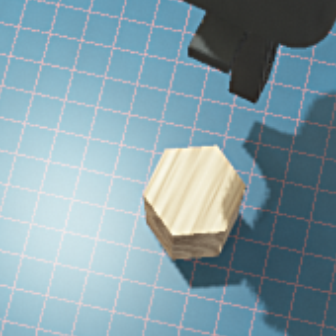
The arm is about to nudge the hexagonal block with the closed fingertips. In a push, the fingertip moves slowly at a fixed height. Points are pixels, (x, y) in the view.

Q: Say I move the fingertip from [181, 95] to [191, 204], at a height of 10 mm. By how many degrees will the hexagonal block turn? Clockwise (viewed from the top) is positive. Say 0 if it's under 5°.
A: 0
